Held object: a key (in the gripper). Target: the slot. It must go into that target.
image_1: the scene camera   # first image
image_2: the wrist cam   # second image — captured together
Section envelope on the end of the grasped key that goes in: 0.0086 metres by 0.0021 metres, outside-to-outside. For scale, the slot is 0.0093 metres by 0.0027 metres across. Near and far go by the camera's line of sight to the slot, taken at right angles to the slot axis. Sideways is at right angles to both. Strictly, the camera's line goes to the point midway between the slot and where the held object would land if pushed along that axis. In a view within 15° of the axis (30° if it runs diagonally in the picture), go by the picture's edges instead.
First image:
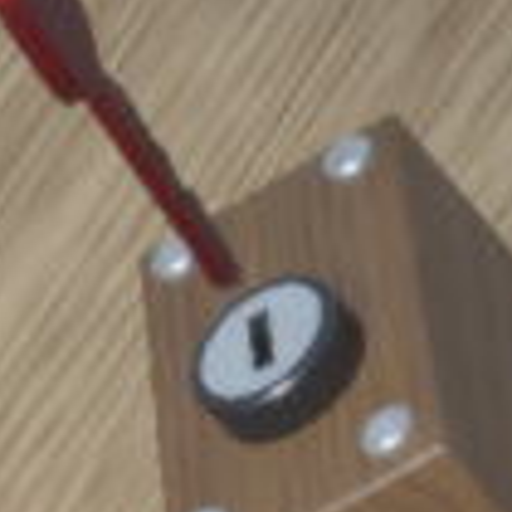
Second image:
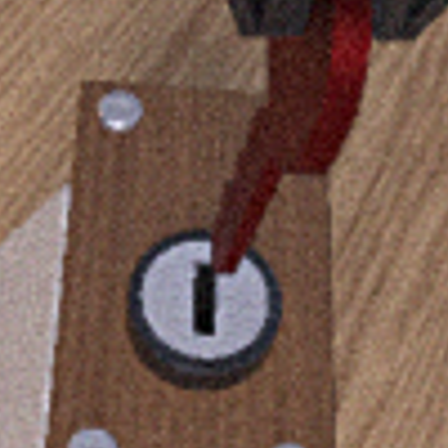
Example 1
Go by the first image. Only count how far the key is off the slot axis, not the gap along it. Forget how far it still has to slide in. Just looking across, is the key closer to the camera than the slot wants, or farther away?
farther away
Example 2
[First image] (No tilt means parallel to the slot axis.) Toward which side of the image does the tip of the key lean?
Left
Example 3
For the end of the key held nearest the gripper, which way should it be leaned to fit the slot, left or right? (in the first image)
left
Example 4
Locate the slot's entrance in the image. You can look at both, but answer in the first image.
[261, 340]
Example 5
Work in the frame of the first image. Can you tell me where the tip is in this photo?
[232, 280]
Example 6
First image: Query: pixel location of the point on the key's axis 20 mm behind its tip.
[138, 144]
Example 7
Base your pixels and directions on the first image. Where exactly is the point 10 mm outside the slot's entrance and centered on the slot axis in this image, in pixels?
[206, 280]
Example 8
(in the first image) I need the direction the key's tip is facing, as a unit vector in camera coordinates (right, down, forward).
[0.39, 0.66, 0.64]
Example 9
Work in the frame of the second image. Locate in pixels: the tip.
[219, 252]
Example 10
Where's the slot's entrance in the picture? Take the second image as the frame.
[204, 297]
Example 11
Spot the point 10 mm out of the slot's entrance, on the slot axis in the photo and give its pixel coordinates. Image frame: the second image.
[212, 260]
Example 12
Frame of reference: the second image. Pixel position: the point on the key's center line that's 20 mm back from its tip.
[258, 163]
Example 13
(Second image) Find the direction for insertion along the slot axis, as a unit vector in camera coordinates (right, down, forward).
[-0.01, 0.57, 0.82]
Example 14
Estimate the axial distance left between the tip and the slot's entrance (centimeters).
0.6
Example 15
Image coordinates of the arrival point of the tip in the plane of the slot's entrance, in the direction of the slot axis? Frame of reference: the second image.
[214, 276]
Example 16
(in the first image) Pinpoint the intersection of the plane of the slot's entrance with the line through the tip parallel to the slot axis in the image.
[267, 318]
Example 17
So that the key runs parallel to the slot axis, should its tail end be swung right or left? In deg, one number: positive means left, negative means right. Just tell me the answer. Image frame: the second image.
6
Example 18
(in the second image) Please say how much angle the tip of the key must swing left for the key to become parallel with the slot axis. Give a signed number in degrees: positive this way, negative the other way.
-6
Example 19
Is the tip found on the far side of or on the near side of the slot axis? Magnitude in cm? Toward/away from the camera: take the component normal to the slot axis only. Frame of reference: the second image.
0.3 cm to the far side
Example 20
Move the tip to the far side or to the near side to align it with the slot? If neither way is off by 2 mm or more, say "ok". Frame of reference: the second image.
near side
